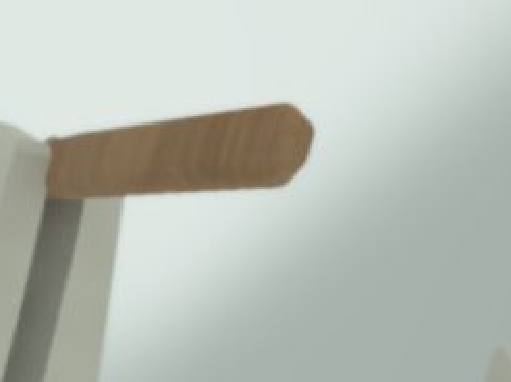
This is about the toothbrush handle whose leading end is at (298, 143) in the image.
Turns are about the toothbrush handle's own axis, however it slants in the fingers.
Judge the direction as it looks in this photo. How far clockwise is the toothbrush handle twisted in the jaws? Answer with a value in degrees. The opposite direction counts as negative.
7.9
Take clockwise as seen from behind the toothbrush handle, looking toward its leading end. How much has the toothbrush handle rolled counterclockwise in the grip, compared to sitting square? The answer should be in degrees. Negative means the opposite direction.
7.9
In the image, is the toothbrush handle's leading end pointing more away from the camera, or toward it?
Toward
